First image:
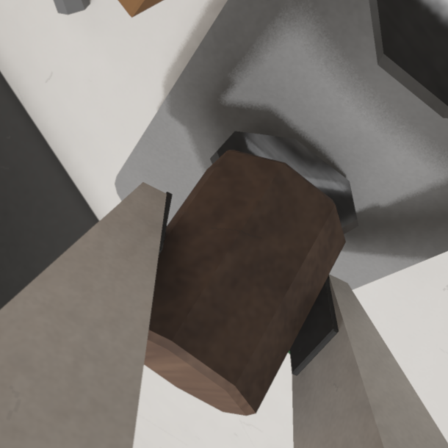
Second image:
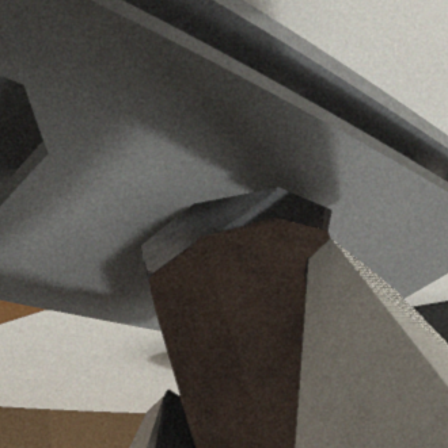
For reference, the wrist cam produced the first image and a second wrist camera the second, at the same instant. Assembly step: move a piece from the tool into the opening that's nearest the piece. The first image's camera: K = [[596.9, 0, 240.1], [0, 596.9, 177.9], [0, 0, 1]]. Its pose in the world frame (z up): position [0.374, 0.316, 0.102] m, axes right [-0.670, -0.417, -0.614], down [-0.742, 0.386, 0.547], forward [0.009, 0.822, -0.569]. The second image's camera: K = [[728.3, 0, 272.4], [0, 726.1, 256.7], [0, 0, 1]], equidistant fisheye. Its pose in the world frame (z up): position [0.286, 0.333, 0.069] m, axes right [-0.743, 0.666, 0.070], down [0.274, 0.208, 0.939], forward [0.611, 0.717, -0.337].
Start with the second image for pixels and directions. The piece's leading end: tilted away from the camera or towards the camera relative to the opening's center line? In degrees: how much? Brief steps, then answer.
If it were straight, the piece would be seen about 62° from end-on
It's seen about 67° from end-on
Its back end leans 67 - 62 = 5° away from the camera, so its leading end points towards the camera
Final answer: Towards, 5 degrees
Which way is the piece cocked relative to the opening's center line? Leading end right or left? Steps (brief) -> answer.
Leading end at (236, 264)
30 mm back along its center line: (293, 430)
If it were straight, that would be at (278, 430)
The difference has a component of 14.1 px right
At about 6.41 px/mm, that's 14.1 / 6.41 = 2.2 mm
Its back end leans asin(2.2 / 30) = 4° that way, so its leading end points left
Final answer: Left
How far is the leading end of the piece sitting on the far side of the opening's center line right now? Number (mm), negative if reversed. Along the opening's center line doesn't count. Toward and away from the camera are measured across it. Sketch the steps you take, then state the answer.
The second image: leading end at (236, 264), opening at (237, 248)
The first image: leading end at (277, 200), opening at (282, 191)
Let g be the gap along the axis, d the offset away from the second image's camera, and s the offset to the right in the second image
s ≈ -0.9 mm
In the second image it looks 2.7 mm out along the axis: 0.87 g + 0.49 d = 2.7
In the first image it looks 0.0 mm across the axis (right is positive): -0.79 d + 0.61 s = 0.0
Solving: g = 3.5 mm, d = -0.7 mm
Final answer: -0.7
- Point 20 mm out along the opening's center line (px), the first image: (240, 263)
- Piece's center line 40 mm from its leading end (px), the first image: (173, 368)
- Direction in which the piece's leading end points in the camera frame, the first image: [0.49, -0.74, 0.45]
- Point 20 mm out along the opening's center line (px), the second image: (264, 352)
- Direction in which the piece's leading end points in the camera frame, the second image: [-0.31, -0.87, 0.38]
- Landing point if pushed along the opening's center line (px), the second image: (232, 247)
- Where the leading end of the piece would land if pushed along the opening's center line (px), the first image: (283, 188)
